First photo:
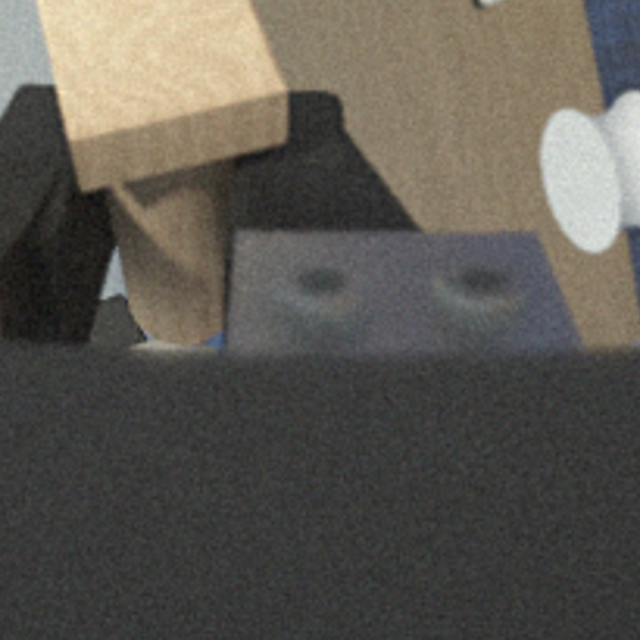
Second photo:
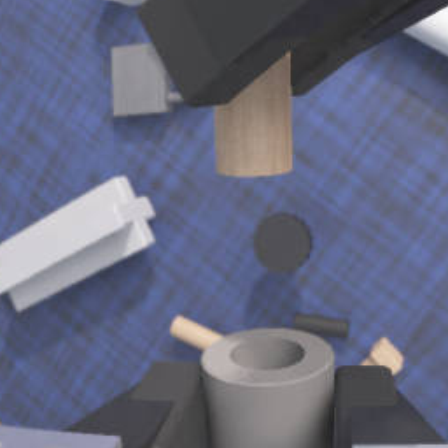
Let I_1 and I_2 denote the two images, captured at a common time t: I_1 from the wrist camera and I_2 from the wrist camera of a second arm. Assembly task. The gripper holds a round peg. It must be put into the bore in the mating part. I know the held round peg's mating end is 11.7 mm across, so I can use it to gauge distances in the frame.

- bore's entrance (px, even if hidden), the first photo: (171, 412)
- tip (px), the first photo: (183, 294)
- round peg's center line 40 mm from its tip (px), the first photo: (158, 71)
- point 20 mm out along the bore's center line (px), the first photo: (160, 352)
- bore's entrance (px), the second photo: (267, 353)
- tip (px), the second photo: (254, 169)
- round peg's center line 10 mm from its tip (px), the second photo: (252, 104)
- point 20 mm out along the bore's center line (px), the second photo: (262, 232)
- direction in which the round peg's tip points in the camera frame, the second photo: [0.01, 0.96, 0.28]
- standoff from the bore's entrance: 29 mm
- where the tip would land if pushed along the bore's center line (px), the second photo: (261, 343)
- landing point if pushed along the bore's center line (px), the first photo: (195, 390)
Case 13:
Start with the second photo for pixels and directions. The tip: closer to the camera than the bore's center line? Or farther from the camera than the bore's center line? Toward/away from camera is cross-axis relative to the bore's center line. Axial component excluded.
farther
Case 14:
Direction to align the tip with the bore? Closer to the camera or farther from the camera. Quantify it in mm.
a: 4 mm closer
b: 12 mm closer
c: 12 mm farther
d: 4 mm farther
a
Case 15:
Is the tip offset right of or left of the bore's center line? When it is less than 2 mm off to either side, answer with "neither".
neither
